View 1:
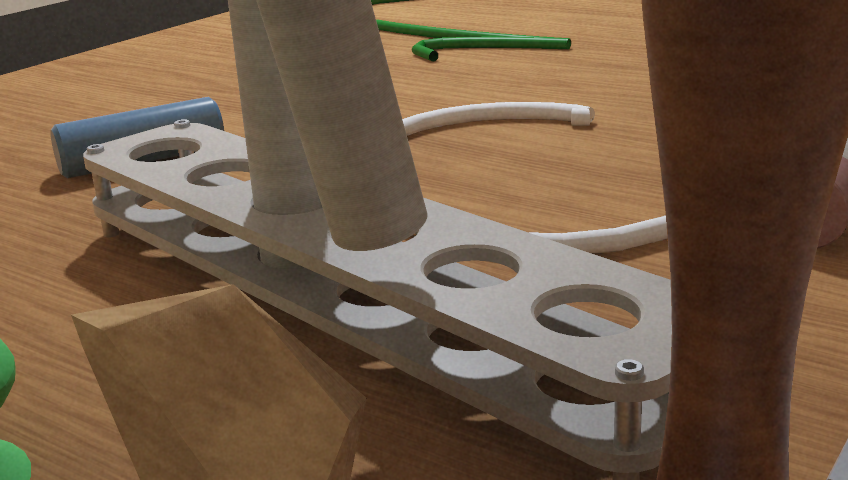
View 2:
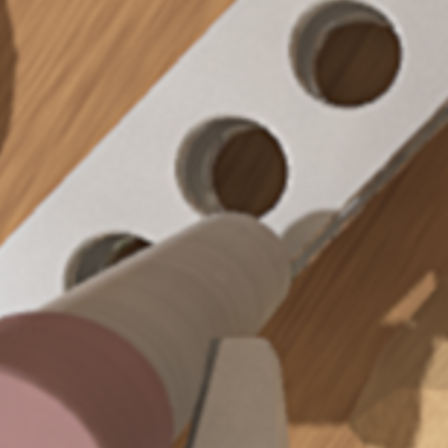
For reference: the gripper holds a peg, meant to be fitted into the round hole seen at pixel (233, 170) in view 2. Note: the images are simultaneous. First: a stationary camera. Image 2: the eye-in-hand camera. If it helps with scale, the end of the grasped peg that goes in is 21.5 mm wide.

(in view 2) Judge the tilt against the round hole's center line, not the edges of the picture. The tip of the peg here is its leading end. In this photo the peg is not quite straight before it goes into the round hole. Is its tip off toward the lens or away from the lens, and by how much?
Away from the lens, 7°

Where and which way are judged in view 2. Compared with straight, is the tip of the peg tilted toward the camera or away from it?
The tip is tilted 7° away from the camera.

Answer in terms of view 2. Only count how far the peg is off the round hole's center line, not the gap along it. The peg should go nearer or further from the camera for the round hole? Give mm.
Further, 5.9 mm.

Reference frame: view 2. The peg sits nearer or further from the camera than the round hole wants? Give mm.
Nearer, 5.9 mm.

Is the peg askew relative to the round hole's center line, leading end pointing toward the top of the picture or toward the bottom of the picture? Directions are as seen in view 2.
up

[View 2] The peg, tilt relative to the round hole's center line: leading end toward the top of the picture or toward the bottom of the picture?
up

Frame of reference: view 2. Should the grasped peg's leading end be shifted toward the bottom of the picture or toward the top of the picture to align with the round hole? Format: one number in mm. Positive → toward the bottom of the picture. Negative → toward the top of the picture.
-19.0
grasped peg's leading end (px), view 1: (379, 224)
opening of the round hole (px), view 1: (471, 265)
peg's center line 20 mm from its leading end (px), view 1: (355, 143)
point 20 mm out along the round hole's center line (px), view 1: (468, 182)
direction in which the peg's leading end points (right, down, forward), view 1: [0.23, 0.85, 0.47]
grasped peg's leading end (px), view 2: (233, 269)
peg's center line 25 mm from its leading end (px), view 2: (199, 297)
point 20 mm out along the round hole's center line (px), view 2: (197, 159)
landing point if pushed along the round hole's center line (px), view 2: (252, 268)
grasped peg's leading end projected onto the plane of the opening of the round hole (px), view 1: (383, 274)
